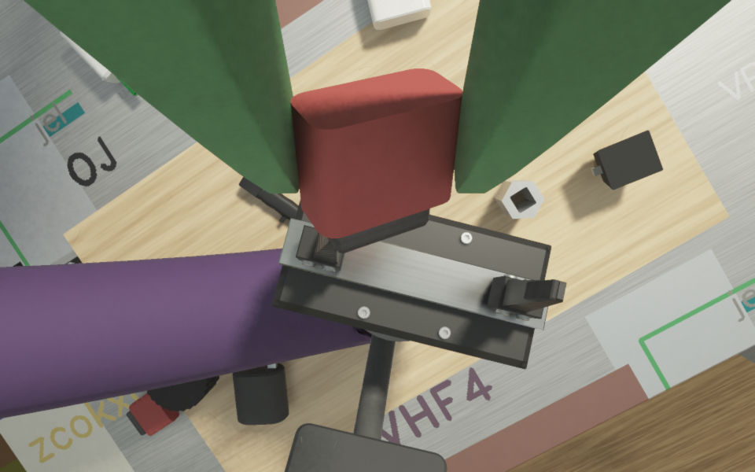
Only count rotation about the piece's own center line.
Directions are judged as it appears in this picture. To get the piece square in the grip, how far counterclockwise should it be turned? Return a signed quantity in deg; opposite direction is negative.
-28
